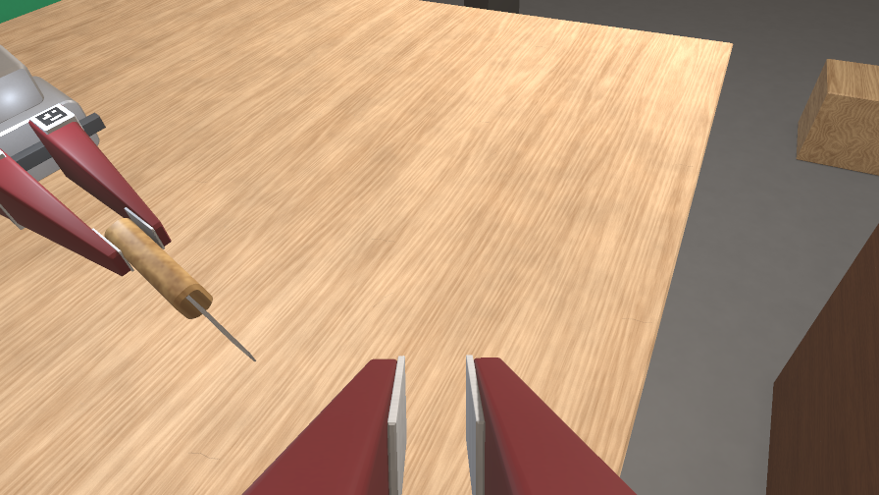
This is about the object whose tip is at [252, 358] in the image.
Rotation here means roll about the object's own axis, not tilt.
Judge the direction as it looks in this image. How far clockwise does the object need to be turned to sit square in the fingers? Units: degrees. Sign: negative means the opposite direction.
10
